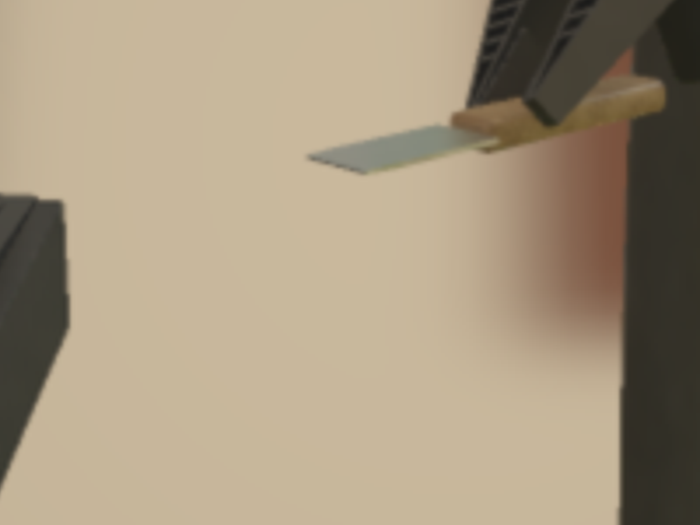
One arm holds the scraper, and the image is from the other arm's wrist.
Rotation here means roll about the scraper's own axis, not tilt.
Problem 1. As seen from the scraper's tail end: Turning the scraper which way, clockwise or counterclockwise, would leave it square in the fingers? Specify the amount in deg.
19 degrees clockwise
